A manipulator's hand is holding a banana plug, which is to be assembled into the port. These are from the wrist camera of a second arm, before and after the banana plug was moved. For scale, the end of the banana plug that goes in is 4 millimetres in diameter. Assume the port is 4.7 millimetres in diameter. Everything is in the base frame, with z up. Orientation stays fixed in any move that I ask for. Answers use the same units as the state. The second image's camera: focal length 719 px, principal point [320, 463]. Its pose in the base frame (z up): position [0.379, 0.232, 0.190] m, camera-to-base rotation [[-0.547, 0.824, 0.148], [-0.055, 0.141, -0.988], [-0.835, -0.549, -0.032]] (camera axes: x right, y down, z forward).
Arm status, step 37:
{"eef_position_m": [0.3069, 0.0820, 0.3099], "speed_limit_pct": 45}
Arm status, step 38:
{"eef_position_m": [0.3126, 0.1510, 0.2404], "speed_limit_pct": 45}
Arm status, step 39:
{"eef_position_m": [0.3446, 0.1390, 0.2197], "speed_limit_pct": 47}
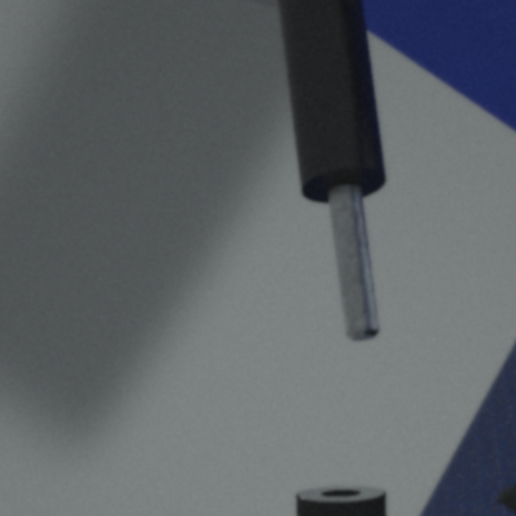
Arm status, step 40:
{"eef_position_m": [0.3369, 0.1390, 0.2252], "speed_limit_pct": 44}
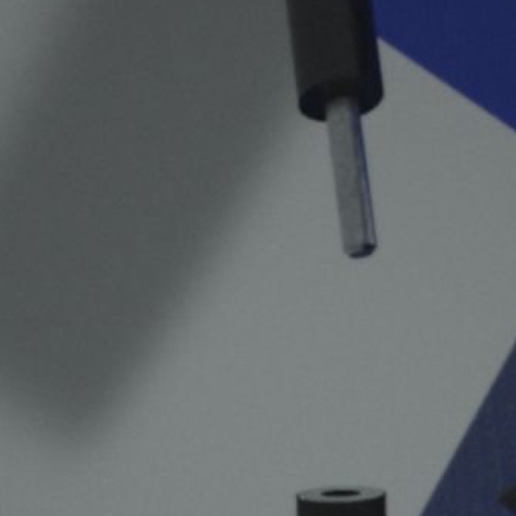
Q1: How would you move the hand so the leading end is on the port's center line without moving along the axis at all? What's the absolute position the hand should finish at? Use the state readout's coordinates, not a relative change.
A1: [0.3387, 0.1409, 0.2278]
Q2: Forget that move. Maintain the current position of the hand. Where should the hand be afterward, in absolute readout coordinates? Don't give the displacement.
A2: [0.3369, 0.1390, 0.2252]
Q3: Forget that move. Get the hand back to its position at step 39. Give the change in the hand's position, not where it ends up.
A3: [0.0077, 0.0000, -0.0055]
